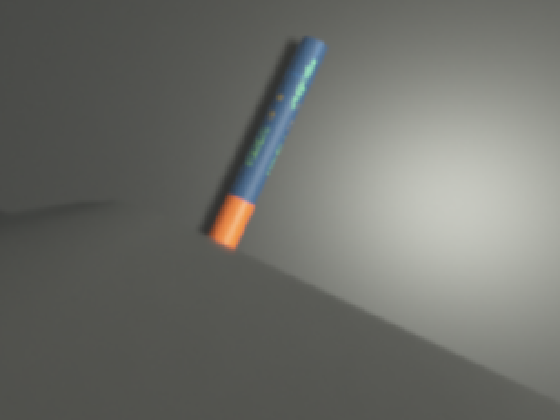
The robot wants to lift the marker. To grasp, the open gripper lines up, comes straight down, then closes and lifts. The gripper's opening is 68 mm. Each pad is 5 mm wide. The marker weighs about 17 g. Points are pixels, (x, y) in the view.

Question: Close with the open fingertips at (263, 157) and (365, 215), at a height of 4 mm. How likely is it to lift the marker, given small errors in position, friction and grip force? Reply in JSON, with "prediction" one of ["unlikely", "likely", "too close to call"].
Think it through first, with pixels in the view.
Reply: Way in: a finger hits the marker at (265, 151).
Answer: {"prediction": "unlikely"}
